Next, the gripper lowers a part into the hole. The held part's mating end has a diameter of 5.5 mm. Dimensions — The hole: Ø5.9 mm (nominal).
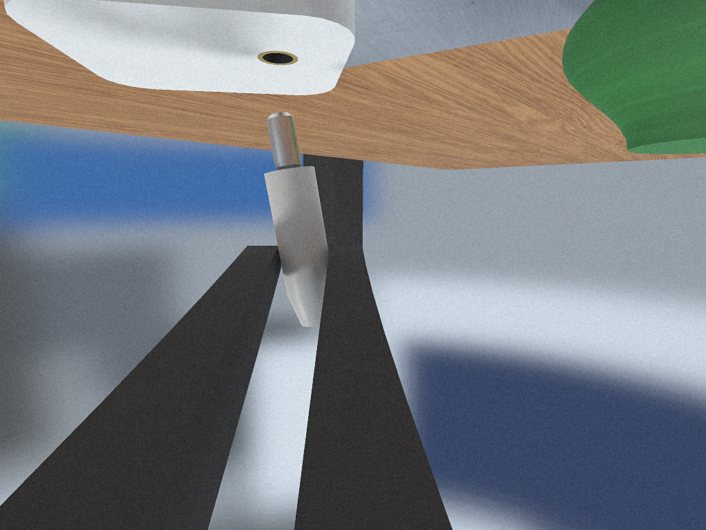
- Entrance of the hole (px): x=278, y=58
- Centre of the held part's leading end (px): x=279, y=114
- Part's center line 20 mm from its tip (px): x=297, y=214
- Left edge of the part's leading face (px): x=269, y=115
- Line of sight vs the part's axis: 78°
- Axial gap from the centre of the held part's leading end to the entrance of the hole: 11 mm
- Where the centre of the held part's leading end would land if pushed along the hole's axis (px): x=277, y=58
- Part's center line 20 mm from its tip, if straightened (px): x=282, y=215
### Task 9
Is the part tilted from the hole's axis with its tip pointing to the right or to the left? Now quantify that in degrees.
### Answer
9° left
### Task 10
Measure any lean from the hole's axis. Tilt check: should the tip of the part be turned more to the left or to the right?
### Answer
right
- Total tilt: 9°
